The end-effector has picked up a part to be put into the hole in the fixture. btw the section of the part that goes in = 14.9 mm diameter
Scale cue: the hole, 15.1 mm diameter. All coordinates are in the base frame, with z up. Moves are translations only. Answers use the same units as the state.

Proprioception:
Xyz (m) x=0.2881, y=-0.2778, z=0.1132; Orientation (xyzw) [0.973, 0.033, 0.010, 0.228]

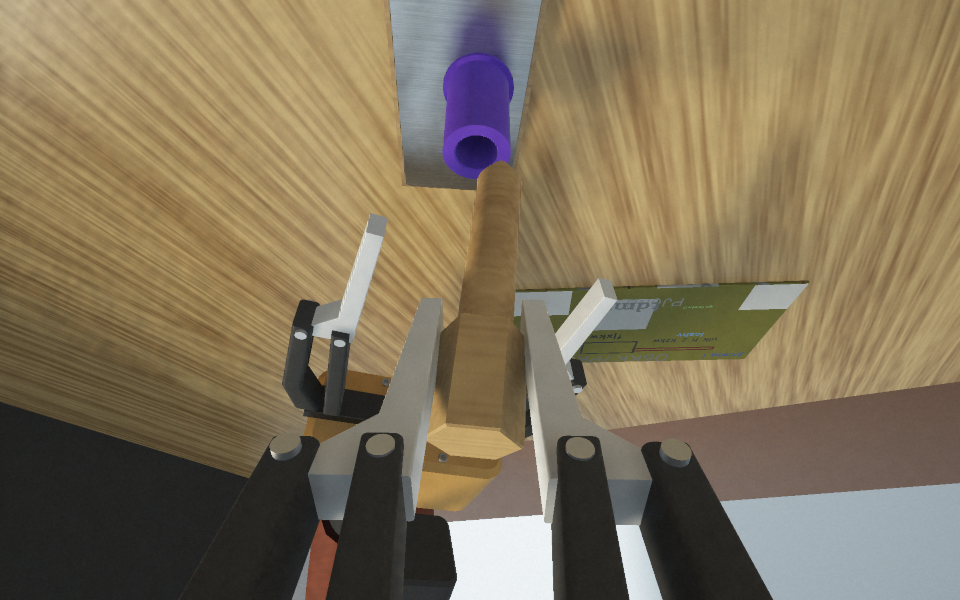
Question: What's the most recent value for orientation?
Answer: [0.973, 0.033, 0.010, 0.228]
